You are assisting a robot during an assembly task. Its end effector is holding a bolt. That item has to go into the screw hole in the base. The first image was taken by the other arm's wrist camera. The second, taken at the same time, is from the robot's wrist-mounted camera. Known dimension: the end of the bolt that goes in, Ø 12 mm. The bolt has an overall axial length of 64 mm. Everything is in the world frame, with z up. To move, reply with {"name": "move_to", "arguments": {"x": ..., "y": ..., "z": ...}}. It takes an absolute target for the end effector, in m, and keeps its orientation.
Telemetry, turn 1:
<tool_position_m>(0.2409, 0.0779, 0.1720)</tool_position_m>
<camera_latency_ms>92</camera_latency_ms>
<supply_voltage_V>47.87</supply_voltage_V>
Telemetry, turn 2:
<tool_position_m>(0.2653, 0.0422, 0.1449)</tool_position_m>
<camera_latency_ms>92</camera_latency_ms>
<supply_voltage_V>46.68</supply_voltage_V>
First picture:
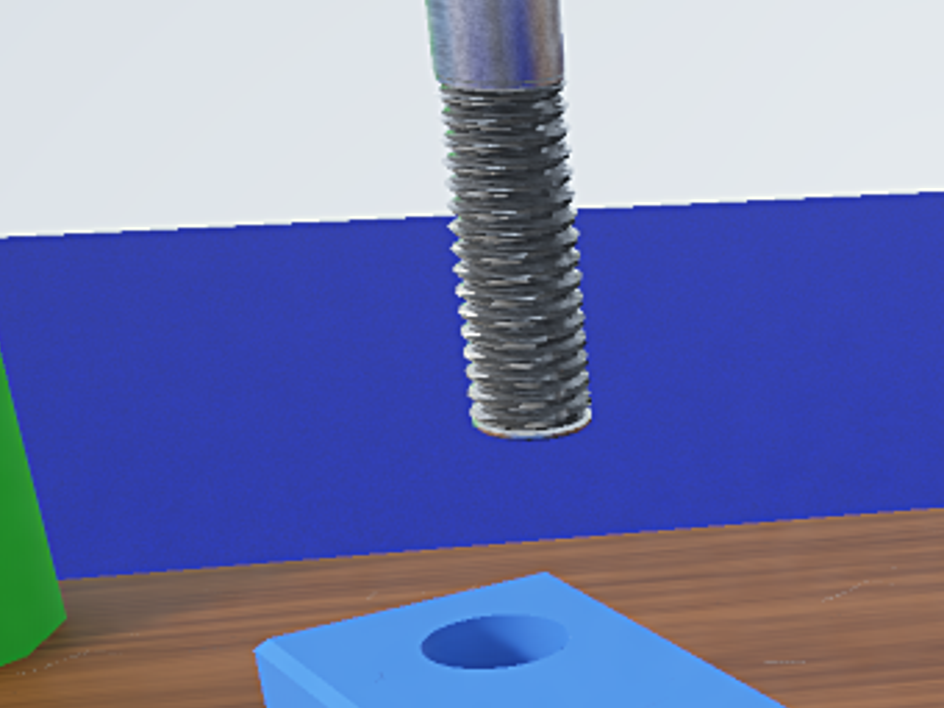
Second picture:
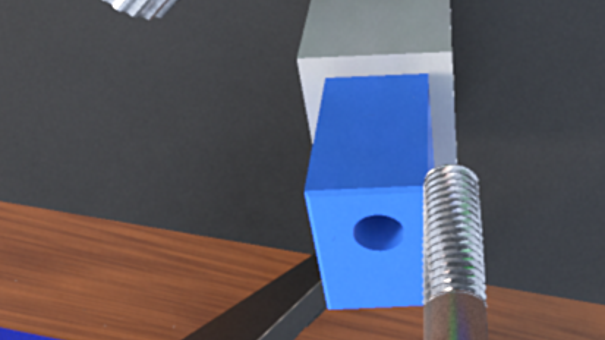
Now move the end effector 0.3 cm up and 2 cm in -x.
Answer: {"name": "move_to", "arguments": {"x": 0.2453, "y": 0.0422, "z": 0.1479}}
